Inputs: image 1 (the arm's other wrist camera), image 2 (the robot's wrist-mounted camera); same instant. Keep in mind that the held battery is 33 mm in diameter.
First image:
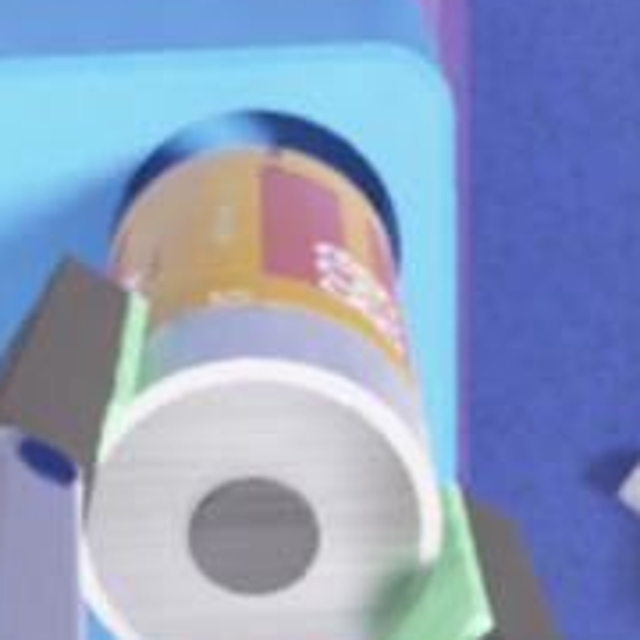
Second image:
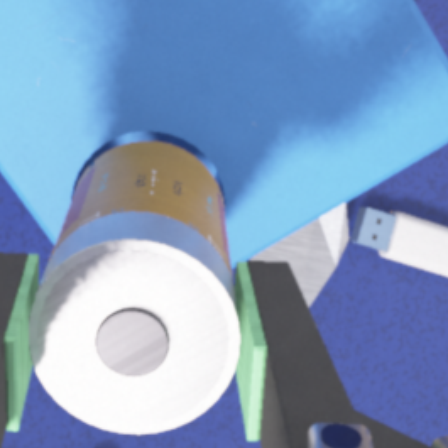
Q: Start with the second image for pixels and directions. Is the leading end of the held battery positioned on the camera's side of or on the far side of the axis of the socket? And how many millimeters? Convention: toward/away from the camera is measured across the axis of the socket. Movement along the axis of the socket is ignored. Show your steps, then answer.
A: The second image: tip at (147, 214), socket at (147, 205)
The first image: tip at (250, 282), socket at (256, 252)
Let g be the gap along the axis, d the offset away from the second image's camera, and s the offset to the right in the second image
s ≈ 0.0 mm
In the second image it looks 1.8 mm out along the axis: 0.33 g + 0.94 d = 1.8
In the first image it looks 3.5 mm out along the axis: 0.31 g - 0.82 d - 0.48 s = 3.5
Solving: g = 8.5 mm, d = -1.1 mm
Answer: 1.1 mm to the camera's side
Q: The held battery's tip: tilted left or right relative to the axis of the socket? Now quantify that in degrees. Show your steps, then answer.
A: Tip at (147, 214)
50 mm back along its center line: (136, 310)
If it were straight, that would be at (145, 317)
The difference has a component of 9.7 px left
At about 6.05 px/mm, that's 9.7 / 6.05 = 1.6 mm
Its back end leans asin(1.6 / 50) = 2° that way, so its tip points right
Answer: 2 degrees right
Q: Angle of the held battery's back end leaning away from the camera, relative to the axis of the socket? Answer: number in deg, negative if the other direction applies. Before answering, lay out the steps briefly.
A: Tip at (147, 214)
50 mm back along its center line: (136, 310)
If it were straight, that would be at (145, 317)
The difference has a component of 6.4 px towards the camera
At about 5.48 px/mm, that's 6.4 / 5.48 = 1.2 mm
Its back end leans asin(1.2 / 50) = 1° that way, so its tip points away from the camera
Answer: -1
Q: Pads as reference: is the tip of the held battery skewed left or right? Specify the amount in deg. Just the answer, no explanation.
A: 2 degrees right
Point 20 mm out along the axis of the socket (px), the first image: (254, 309)
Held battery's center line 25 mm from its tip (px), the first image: (251, 369)
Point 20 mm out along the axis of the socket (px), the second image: (147, 238)
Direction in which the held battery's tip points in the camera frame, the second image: [0.09, -0.28, 0.96]
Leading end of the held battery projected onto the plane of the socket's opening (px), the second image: (147, 201)
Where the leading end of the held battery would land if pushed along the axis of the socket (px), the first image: (251, 259)
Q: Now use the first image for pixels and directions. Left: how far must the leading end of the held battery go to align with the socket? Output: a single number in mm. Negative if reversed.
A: -0.5
